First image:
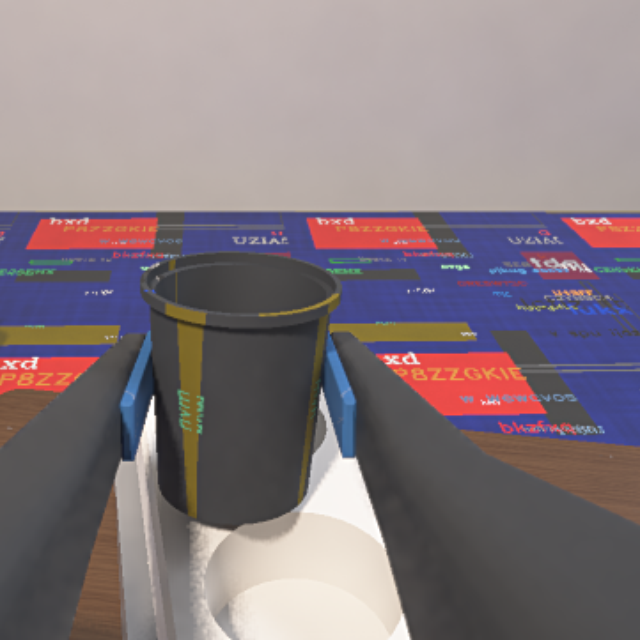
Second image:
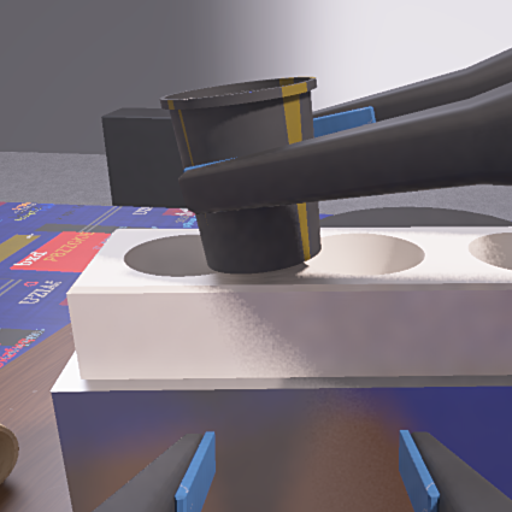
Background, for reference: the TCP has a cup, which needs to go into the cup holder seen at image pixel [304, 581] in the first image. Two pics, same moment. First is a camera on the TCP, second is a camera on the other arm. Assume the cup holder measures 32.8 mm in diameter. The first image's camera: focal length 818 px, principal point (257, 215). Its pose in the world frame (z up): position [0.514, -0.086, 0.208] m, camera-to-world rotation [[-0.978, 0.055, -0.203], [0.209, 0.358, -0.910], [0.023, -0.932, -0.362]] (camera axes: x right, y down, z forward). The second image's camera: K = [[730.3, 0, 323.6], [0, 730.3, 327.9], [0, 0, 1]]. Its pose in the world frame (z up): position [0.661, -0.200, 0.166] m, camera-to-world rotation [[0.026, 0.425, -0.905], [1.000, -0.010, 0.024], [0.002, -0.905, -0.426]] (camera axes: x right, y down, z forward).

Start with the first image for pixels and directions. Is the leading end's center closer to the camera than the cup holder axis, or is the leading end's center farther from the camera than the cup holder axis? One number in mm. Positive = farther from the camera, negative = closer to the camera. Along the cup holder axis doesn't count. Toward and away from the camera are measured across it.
+22.1
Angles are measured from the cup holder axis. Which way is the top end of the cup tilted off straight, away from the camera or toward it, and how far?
Away from the camera, 7 degrees
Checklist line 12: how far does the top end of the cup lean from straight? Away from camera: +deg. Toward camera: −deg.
7°
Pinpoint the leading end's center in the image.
(233, 479)
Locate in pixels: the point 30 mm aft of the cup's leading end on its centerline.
(239, 330)
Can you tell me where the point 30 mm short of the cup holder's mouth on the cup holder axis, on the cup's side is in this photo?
(312, 429)
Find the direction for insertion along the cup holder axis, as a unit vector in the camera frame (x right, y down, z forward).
[-0.02, 0.93, 0.36]
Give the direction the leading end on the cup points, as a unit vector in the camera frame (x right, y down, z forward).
[-0.04, 0.97, 0.24]
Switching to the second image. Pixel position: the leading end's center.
(264, 254)
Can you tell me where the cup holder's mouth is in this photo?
(361, 252)
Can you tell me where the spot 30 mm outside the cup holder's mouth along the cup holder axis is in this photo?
(364, 134)
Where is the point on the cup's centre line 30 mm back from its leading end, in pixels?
(245, 131)
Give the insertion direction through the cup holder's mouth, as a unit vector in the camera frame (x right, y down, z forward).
[0.00, 0.90, 0.43]
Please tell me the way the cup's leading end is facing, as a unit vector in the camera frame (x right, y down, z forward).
[0.12, 0.92, 0.38]
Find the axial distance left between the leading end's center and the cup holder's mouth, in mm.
2.1 mm
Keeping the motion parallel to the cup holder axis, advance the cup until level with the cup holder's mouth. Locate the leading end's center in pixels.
(264, 263)
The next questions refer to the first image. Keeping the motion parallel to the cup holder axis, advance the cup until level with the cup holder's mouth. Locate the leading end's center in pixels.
(233, 488)
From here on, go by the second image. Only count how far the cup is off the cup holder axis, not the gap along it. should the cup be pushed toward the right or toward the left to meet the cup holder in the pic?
toward the right
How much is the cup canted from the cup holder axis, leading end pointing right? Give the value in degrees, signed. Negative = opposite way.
+7
